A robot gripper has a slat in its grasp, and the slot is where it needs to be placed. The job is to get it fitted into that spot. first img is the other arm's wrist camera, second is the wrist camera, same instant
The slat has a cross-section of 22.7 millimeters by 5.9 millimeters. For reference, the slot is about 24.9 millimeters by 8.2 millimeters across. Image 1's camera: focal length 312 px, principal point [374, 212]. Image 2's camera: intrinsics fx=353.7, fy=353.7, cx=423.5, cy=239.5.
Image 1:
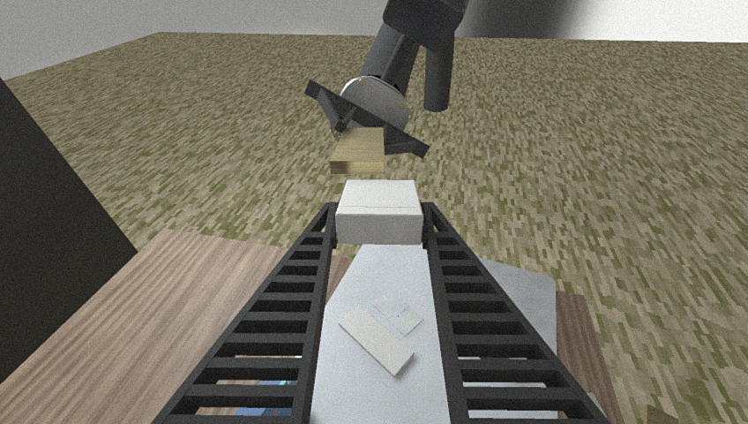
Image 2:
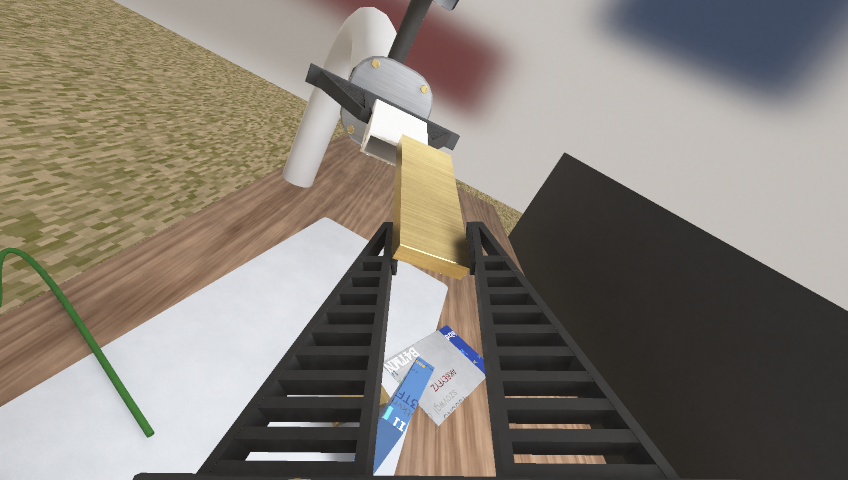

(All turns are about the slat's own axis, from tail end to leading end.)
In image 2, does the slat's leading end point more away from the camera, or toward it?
away

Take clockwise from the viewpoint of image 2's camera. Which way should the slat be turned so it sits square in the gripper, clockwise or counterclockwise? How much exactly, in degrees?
counterclockwise, 28°

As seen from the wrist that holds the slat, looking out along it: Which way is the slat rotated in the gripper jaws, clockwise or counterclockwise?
clockwise

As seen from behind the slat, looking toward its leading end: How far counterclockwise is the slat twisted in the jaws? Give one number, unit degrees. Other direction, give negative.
-28

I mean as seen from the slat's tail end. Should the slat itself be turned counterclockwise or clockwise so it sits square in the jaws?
counterclockwise
